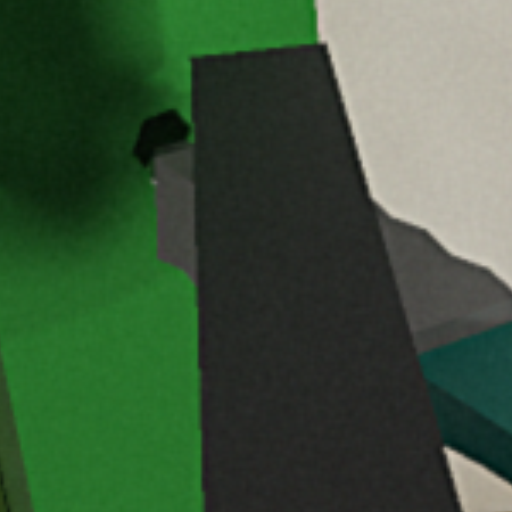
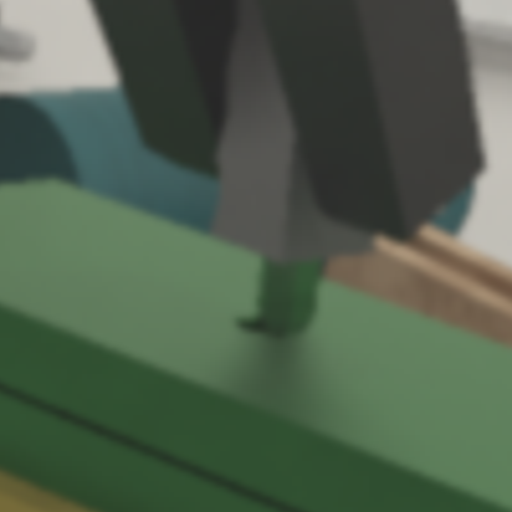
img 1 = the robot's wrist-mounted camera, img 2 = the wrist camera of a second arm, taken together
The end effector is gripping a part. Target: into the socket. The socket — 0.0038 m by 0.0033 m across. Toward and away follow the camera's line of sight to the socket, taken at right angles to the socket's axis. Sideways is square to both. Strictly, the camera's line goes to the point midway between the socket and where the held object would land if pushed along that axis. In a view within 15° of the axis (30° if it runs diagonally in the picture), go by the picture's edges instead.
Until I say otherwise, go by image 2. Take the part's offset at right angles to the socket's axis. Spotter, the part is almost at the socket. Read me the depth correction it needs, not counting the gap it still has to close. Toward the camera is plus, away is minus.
-1 mm

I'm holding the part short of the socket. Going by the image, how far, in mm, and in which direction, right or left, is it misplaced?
1 mm, right

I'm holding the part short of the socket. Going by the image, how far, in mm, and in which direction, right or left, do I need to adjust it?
1 mm, left

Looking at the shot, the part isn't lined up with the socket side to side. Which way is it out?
Right
